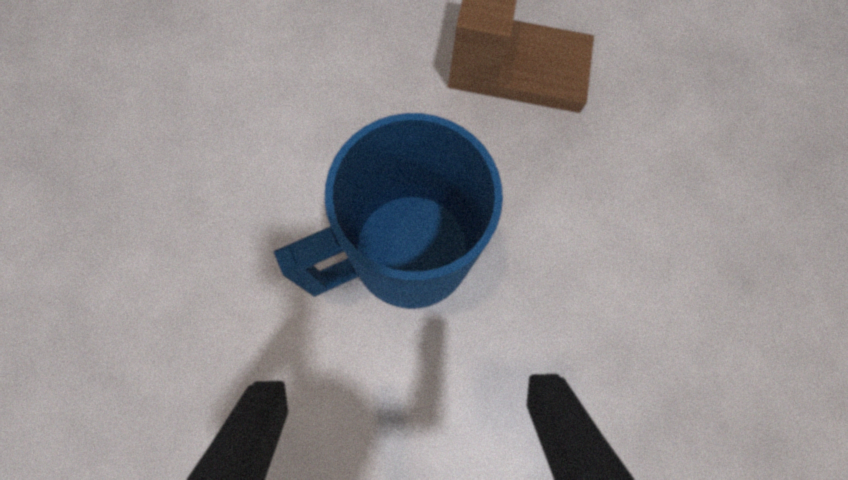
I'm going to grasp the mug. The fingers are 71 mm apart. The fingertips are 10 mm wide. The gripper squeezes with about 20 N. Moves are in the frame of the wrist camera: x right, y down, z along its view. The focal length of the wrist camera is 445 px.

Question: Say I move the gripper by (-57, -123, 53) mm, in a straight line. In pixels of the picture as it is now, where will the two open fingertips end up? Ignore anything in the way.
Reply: (189, 53) and (362, 54)

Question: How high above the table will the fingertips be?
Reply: 120 mm

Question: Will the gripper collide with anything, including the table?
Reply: No

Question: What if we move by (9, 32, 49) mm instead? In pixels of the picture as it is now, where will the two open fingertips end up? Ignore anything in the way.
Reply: (346, 432) and (520, 427)

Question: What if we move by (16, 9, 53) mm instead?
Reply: (365, 375) and (535, 370)

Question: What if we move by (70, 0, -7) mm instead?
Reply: (532, 405) and (779, 398)
